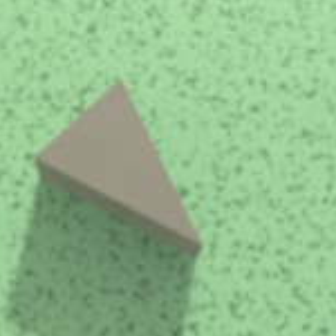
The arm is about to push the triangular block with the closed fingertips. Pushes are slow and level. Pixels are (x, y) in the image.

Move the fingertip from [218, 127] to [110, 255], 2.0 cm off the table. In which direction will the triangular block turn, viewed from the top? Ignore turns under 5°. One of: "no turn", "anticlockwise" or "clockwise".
clockwise
